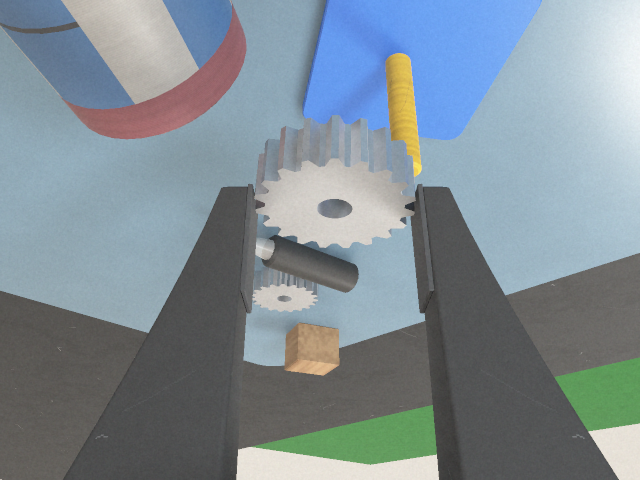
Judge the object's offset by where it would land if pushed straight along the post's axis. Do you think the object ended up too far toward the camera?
Yes
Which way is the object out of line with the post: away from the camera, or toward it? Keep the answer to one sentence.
It is out of line toward the camera.
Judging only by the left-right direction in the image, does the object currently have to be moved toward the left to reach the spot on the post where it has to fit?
No
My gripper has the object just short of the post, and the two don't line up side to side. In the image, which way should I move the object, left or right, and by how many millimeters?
Right, 16.0 mm
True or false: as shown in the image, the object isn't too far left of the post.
False
